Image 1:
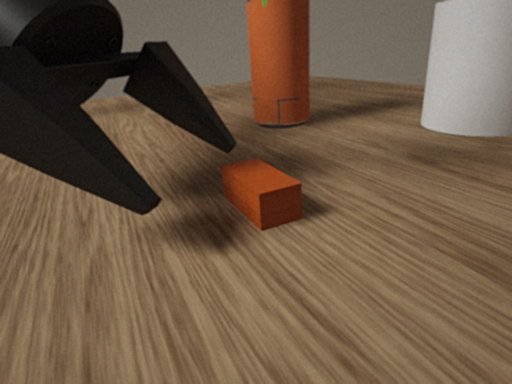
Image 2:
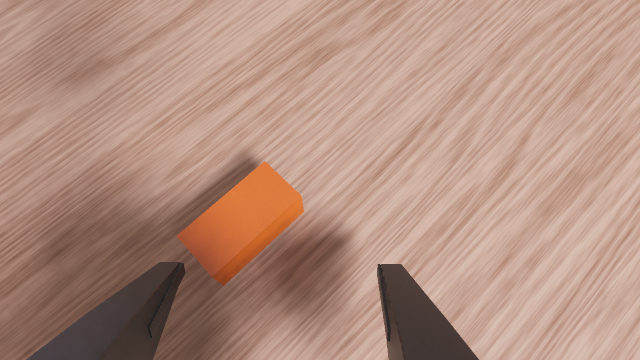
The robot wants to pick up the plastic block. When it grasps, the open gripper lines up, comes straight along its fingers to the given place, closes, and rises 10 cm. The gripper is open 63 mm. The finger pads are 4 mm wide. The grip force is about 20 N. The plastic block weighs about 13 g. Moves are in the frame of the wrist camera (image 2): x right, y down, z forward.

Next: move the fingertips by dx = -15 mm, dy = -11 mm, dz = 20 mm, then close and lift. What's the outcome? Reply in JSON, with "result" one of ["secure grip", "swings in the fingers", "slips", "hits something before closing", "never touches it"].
{"result": "secure grip"}

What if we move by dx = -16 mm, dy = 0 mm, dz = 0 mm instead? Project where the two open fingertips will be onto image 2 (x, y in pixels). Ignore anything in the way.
[134, 267] and [326, 269]
